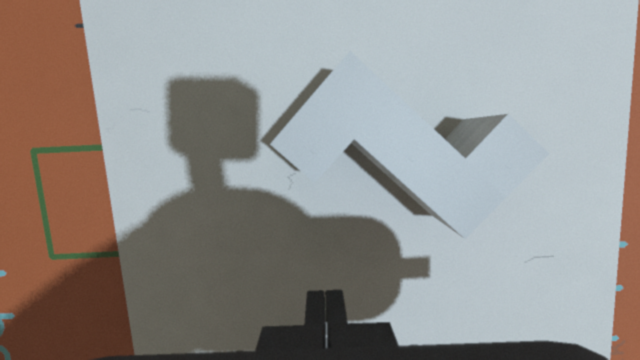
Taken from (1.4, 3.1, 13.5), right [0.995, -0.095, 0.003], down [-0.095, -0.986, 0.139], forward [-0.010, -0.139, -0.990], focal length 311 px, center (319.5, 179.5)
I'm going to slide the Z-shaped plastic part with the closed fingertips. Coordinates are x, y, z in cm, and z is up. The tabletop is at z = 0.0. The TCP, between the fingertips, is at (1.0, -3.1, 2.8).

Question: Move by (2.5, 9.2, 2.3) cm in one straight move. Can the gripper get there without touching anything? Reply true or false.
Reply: true
